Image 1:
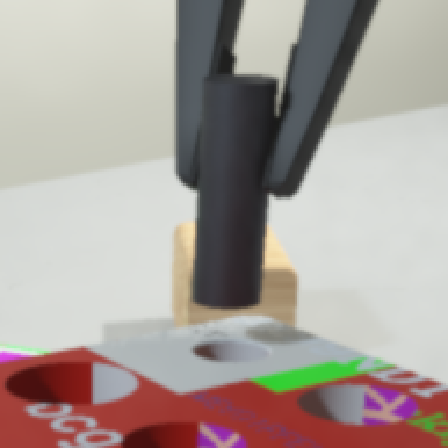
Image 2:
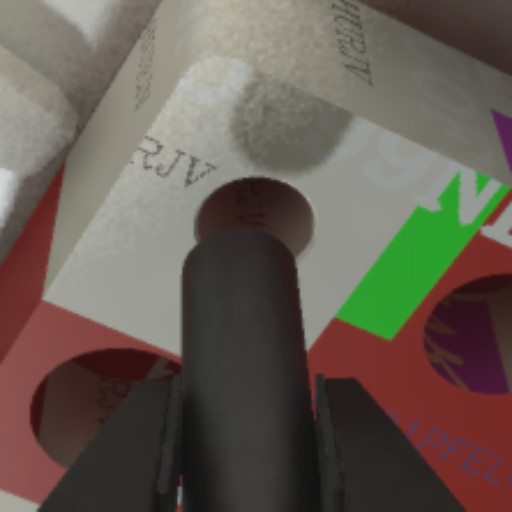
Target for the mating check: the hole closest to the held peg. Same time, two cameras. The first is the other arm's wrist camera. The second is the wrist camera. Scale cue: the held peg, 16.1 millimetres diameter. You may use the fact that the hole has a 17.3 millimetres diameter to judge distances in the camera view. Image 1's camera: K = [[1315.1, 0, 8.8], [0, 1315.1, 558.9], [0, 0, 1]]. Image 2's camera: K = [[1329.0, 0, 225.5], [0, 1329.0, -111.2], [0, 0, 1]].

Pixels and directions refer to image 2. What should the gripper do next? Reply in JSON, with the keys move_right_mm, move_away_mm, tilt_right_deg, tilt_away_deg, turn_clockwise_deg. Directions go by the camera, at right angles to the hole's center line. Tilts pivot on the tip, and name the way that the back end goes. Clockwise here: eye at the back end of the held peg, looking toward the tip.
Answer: {"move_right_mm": 2.5, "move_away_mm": 1.2, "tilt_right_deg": -2, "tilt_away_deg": 0, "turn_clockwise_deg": 0}

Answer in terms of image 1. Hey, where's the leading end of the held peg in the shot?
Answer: (225, 299)

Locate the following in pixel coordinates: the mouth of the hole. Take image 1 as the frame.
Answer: (231, 350)

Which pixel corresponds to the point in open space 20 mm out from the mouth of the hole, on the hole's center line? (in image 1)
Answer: (235, 265)

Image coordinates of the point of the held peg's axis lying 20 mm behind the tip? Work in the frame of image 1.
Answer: (231, 212)

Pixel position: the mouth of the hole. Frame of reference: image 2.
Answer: (256, 227)

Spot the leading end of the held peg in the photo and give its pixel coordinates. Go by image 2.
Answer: (239, 274)

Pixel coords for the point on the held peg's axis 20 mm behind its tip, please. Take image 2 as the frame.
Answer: (245, 384)

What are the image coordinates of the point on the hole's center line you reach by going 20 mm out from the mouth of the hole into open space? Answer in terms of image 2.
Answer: (259, 324)

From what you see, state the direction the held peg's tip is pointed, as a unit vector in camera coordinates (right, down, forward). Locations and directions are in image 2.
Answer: [-0.03, -0.43, 0.90]

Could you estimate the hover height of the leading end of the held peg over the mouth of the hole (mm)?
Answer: 11.5

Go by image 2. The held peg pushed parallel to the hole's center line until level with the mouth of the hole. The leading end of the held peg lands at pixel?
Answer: (238, 220)

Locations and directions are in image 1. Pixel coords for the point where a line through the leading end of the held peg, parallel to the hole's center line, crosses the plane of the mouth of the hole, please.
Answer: (223, 347)
